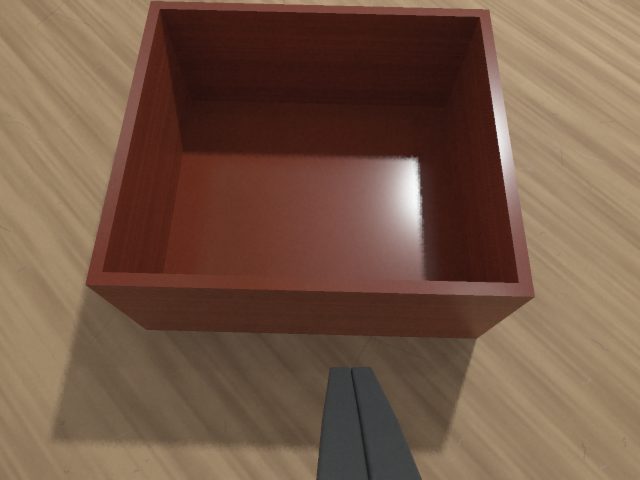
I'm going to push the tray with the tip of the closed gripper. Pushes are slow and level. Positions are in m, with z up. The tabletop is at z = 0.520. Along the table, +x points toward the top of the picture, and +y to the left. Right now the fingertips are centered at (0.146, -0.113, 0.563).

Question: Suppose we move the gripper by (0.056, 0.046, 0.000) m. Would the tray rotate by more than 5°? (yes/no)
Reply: yes

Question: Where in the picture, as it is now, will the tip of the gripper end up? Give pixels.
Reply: (207, 211)

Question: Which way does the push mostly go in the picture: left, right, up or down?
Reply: up

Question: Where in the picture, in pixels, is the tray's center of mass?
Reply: (315, 181)
